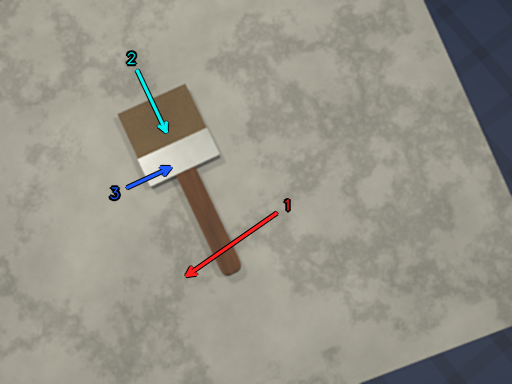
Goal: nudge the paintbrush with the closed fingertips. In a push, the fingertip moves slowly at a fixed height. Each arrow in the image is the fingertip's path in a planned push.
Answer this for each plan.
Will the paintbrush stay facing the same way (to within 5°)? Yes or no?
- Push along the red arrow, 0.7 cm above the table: No
